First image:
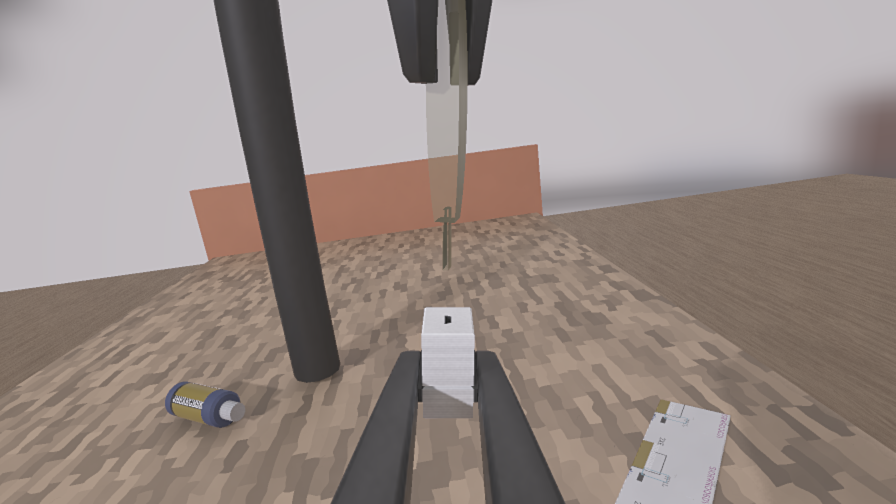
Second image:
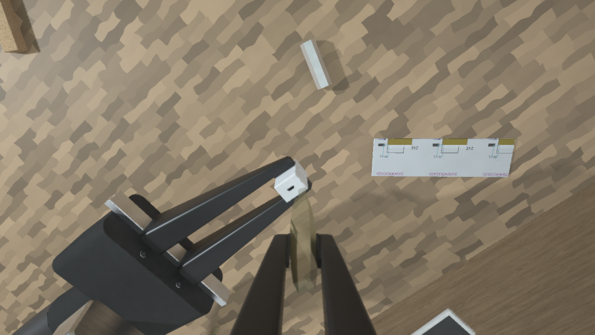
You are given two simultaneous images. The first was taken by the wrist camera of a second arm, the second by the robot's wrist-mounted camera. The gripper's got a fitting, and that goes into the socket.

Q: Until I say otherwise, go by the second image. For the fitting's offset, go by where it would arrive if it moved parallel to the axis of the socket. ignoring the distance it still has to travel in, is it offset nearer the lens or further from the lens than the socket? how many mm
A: nearer the lens, 5 mm

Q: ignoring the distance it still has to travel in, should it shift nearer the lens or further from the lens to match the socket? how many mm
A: further from the lens, 5 mm

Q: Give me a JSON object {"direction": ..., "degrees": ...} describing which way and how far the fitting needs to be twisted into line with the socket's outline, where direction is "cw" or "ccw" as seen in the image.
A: {"direction": "ccw", "degrees": 14}

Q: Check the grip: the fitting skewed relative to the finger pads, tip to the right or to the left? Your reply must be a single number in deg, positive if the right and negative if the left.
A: -1
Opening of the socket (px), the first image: (447,319)
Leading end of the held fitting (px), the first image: (447,268)
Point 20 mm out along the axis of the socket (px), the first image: (447,242)
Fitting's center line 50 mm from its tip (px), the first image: (447,62)
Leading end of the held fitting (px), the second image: (302,189)
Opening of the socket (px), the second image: (290,188)
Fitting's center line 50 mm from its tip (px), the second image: (303,246)
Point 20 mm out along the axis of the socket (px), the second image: (290,205)
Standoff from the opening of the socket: 11 mm
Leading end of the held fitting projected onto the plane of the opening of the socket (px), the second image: (302,180)
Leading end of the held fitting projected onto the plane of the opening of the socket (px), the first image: (447,306)
